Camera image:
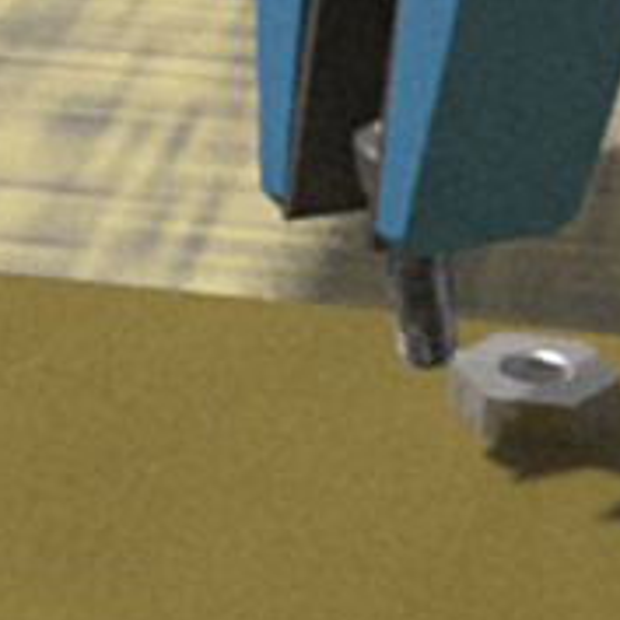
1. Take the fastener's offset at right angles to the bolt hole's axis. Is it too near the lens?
Yes
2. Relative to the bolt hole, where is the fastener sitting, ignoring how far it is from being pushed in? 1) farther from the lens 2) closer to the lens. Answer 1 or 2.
2
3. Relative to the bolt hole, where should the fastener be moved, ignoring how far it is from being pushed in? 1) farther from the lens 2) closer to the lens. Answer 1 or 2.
1
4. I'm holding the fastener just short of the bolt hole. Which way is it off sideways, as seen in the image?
Left.
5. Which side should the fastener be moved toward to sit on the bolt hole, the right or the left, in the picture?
right
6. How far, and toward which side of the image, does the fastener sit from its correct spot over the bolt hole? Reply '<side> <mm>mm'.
left 7.1mm
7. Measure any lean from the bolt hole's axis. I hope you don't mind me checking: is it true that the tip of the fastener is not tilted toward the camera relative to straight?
Yes
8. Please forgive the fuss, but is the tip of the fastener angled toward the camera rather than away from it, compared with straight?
No
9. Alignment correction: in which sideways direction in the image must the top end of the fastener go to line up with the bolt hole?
Right
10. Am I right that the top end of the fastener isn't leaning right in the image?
Yes
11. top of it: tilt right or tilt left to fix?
right
